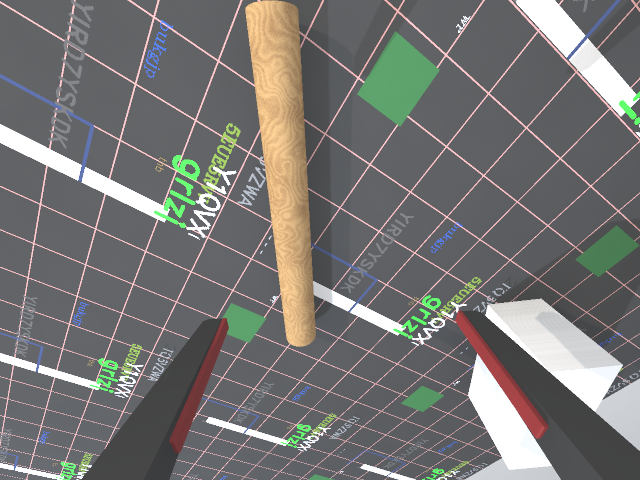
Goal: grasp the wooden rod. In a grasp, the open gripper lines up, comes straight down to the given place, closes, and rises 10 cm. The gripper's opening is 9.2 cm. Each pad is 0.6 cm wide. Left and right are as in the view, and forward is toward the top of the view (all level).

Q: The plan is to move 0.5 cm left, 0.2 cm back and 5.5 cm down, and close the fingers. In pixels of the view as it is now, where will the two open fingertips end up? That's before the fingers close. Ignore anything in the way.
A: (247, 258) and (401, 254)

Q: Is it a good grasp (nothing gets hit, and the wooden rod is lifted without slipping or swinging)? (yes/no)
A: no

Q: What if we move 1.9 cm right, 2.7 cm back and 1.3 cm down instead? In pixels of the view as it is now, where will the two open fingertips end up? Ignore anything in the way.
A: (284, 343) and (469, 337)

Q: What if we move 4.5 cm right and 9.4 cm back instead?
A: (334, 446) and (495, 440)
